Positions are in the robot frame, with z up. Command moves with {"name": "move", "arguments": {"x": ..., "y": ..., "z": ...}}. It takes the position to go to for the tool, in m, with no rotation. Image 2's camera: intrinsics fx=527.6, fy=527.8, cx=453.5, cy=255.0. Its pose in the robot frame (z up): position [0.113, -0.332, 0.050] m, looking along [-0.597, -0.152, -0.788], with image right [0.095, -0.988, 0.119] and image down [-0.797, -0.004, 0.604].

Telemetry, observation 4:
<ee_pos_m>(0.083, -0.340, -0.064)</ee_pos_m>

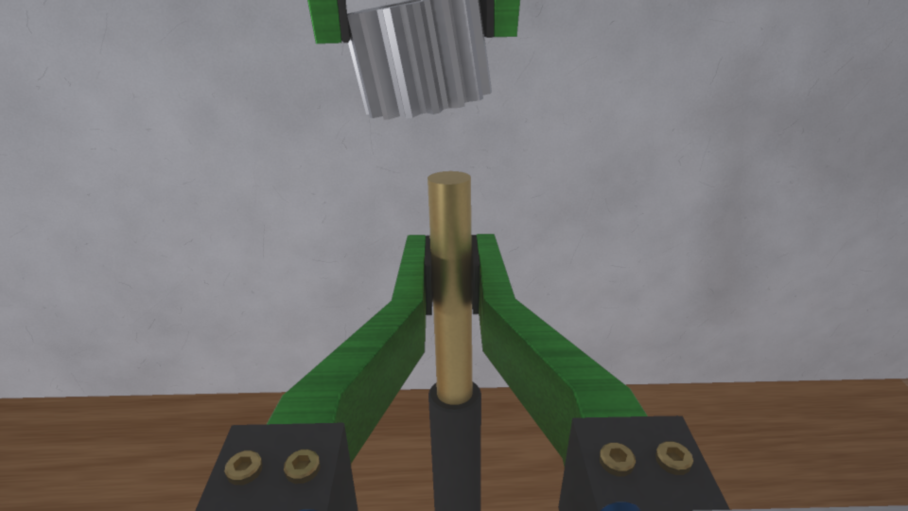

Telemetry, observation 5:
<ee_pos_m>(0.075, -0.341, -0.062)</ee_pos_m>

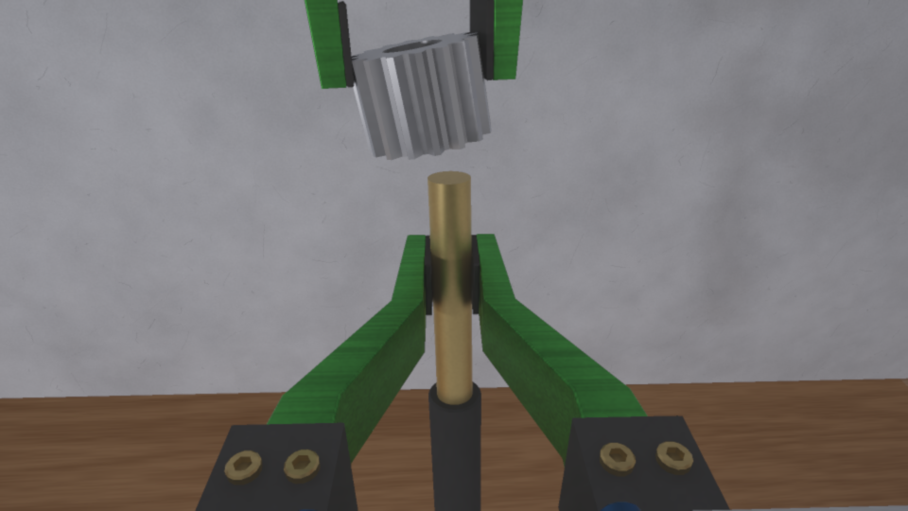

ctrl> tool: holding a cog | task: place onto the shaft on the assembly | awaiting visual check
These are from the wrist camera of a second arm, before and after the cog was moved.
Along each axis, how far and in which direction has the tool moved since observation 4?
(-0.008, -0.001, 0.002)
